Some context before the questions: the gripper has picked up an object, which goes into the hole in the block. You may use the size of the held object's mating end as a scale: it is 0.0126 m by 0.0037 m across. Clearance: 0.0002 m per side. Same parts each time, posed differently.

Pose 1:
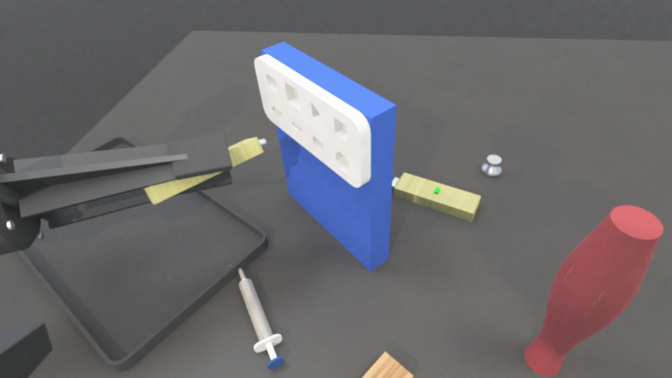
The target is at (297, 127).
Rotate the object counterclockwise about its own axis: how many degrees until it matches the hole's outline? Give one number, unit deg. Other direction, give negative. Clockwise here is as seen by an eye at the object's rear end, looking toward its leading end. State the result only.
-33

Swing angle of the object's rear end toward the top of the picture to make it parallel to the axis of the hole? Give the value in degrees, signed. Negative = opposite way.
-1

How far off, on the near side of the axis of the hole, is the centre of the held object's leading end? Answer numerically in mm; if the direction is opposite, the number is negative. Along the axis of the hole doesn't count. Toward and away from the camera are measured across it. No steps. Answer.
-1
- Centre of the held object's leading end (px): (262, 141)
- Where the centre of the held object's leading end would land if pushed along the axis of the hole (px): (295, 125)

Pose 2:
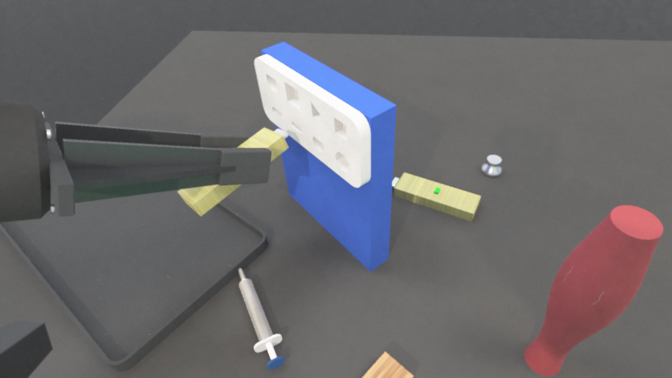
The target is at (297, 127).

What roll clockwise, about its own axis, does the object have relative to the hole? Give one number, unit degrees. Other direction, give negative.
-12

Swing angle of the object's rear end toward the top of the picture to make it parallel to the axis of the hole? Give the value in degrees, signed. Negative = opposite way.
10

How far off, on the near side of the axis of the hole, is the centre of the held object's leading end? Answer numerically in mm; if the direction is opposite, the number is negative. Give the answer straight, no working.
-2
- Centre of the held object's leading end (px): (283, 132)
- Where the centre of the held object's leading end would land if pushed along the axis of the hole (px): (295, 126)

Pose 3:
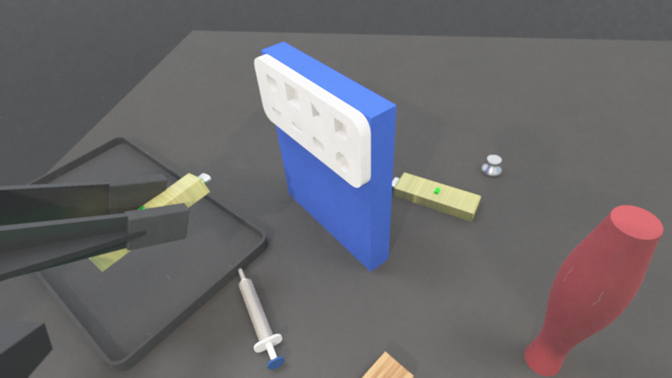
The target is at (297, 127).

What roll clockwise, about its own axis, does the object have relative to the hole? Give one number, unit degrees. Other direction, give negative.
-23

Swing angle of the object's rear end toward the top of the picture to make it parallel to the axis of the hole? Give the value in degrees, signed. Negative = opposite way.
10

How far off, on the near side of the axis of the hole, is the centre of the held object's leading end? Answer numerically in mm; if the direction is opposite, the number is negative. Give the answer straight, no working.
-4
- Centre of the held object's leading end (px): (207, 176)
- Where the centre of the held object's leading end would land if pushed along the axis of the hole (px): (296, 132)

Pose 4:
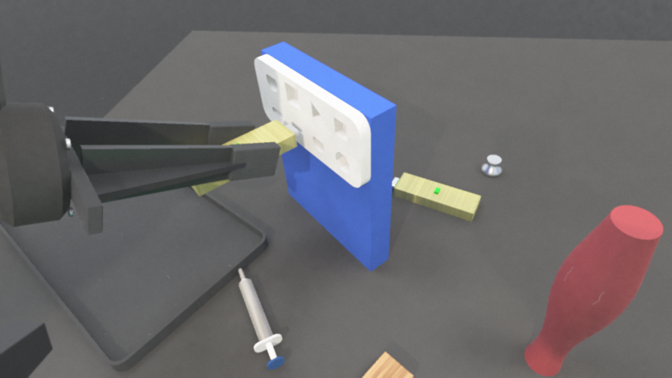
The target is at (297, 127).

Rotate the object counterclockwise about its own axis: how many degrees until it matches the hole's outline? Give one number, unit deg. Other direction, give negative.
0

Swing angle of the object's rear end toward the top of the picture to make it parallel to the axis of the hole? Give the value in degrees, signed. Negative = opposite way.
0

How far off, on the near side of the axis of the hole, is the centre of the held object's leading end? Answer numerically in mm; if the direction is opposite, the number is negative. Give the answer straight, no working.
0
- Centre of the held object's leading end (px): (294, 129)
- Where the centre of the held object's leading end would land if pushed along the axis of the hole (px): (297, 127)

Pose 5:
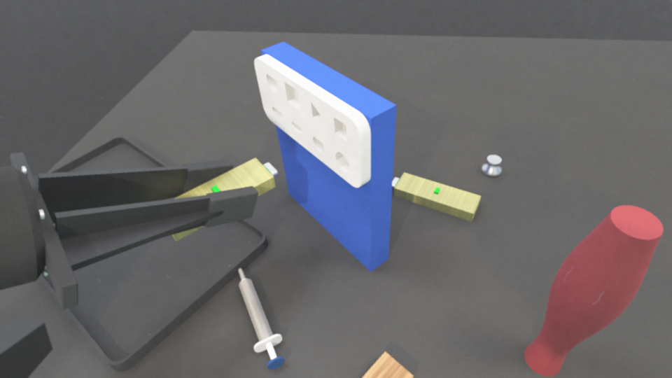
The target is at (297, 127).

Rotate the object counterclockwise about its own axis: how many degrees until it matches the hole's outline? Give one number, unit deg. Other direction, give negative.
5

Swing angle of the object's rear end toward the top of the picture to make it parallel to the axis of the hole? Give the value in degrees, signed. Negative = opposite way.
0

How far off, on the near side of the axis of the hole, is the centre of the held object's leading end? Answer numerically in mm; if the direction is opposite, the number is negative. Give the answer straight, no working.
-10
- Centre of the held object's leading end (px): (273, 168)
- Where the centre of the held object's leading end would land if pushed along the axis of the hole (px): (303, 152)

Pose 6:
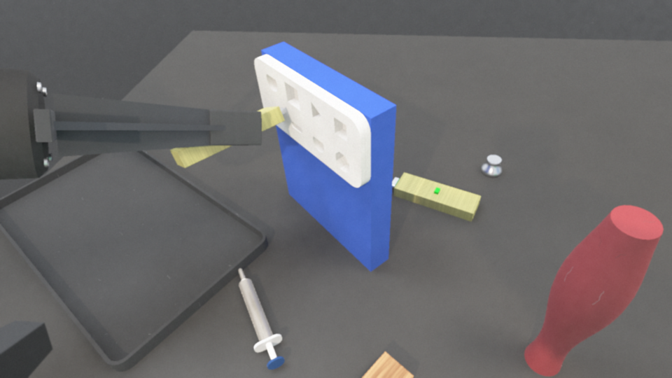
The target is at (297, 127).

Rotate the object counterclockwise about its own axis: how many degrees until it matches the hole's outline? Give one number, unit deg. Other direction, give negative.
-27

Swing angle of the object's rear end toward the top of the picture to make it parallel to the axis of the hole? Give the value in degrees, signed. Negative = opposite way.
0

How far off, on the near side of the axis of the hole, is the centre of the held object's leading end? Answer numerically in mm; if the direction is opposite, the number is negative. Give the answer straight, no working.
-6
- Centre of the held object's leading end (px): (282, 110)
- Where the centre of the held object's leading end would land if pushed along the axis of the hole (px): (284, 109)

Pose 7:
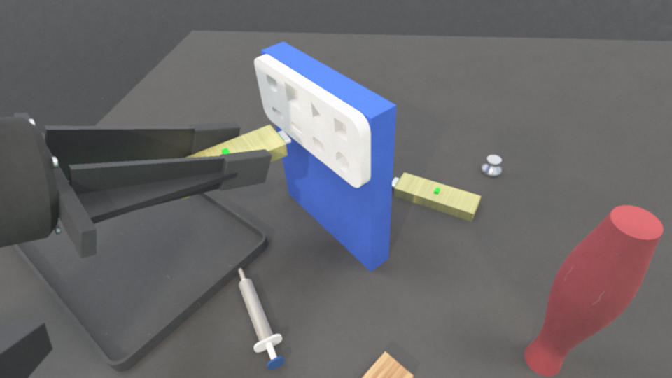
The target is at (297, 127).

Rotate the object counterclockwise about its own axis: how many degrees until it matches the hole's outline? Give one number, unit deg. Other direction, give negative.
4

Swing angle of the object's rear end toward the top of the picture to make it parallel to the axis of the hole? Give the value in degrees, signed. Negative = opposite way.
-4

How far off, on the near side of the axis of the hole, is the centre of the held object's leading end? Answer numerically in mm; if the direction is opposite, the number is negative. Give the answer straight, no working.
3
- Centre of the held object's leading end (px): (286, 136)
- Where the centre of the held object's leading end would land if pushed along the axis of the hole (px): (300, 129)

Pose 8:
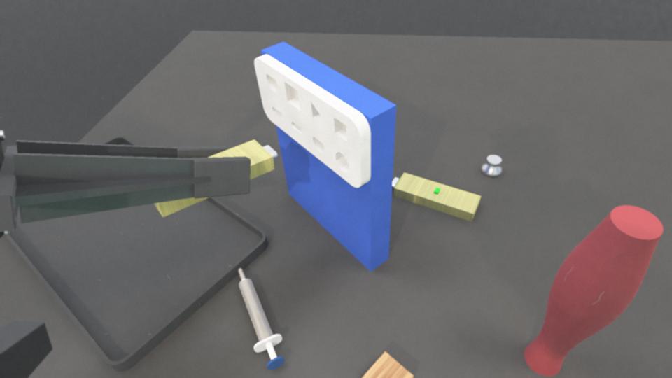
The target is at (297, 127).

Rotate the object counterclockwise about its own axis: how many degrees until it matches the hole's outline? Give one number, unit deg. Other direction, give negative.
0

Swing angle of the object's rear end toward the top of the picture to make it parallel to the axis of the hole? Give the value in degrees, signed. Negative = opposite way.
-4

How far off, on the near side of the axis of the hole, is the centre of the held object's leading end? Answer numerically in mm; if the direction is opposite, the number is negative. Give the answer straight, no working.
7
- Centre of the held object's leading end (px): (272, 150)
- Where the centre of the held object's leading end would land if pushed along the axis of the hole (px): (305, 134)
